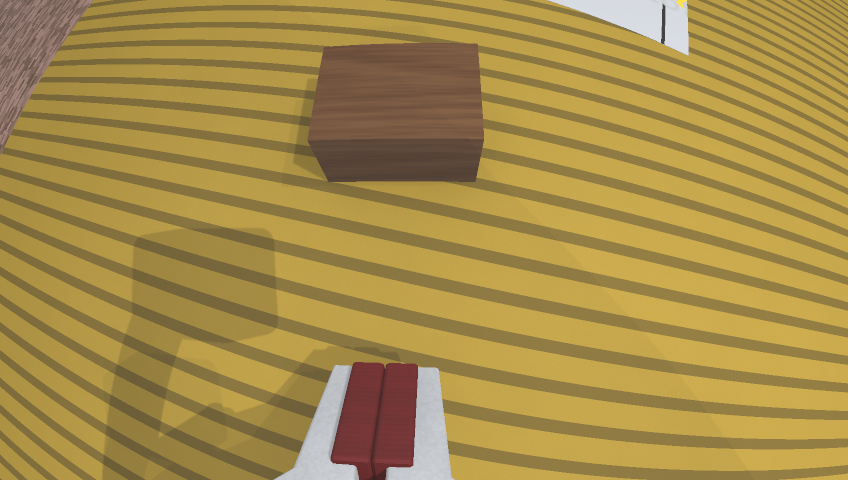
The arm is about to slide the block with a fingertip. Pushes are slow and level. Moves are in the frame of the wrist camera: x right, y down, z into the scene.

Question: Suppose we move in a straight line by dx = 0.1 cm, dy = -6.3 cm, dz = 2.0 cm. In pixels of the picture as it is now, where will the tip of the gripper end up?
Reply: (396, 124)

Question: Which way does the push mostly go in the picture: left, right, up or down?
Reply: up

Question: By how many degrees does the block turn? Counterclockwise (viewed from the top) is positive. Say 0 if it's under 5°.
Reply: 0

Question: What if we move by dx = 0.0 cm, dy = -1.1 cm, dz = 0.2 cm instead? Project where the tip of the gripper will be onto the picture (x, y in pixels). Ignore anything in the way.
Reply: (387, 342)

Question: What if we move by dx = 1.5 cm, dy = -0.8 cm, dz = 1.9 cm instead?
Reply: (450, 336)
